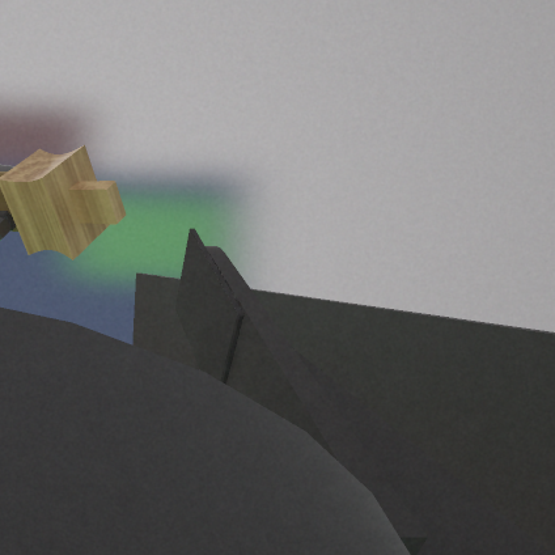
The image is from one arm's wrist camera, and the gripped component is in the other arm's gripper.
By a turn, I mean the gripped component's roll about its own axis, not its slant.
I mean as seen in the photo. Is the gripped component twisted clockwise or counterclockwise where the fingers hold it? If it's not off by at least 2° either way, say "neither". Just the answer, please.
Clockwise
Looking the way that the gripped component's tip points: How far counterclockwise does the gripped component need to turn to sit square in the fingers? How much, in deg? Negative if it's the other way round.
-7.9
